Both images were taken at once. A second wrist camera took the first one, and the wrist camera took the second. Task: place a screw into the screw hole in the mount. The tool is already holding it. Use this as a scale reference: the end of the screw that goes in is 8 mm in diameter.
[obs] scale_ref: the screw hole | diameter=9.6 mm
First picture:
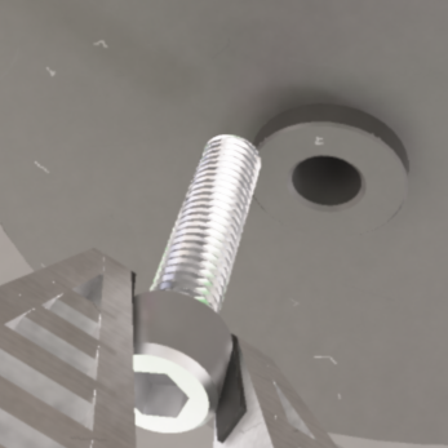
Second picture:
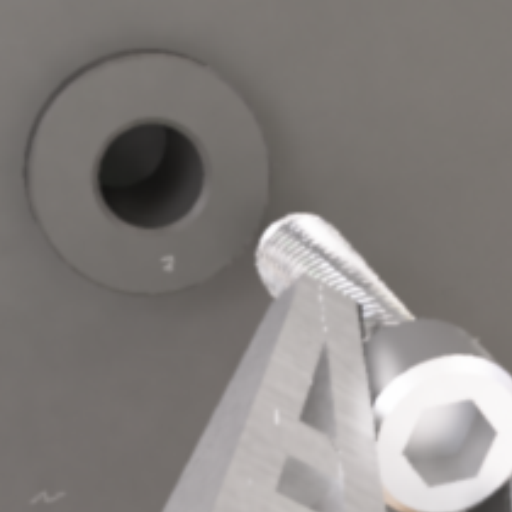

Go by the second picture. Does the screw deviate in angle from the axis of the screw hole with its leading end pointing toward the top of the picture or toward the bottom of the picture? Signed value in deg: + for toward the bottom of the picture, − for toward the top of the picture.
-7
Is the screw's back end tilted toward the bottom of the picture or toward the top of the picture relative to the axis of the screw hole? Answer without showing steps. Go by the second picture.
down
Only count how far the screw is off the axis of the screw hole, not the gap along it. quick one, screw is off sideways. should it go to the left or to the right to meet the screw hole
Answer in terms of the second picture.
to the left
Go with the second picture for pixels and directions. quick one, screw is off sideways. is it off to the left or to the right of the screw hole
to the right
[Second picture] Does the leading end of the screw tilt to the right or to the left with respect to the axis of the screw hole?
left
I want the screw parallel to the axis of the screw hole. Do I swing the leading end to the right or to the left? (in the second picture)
right
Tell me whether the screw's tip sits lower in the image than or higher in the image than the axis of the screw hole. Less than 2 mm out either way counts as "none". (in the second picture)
lower
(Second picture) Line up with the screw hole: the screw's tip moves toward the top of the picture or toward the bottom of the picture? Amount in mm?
up, 7 mm
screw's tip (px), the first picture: (231, 157)
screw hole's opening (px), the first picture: (326, 184)
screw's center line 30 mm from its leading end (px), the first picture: (178, 321)
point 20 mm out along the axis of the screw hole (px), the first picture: (313, 299)
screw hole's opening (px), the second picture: (152, 177)
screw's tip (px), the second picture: (297, 254)
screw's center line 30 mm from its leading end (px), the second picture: (404, 386)
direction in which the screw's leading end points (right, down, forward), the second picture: [-0.27, -0.36, 0.89]
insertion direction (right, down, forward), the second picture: [-0.24, -0.24, 0.94]
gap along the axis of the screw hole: 4 mm
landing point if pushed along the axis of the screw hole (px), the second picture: (288, 245)
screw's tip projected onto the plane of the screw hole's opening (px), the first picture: (236, 139)
